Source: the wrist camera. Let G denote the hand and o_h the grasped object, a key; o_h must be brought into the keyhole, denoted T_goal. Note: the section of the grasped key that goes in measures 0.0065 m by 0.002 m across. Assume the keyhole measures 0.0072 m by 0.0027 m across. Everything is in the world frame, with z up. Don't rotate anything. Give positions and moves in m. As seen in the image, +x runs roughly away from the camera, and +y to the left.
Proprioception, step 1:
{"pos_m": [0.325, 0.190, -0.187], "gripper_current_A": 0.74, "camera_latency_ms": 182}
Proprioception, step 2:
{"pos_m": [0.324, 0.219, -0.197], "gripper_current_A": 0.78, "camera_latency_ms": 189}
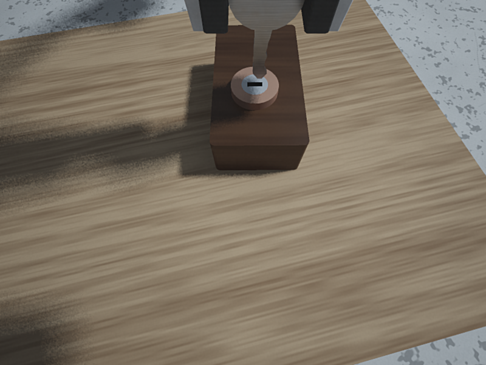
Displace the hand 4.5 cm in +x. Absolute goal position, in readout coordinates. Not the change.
[0.369, 0.219, -0.197]
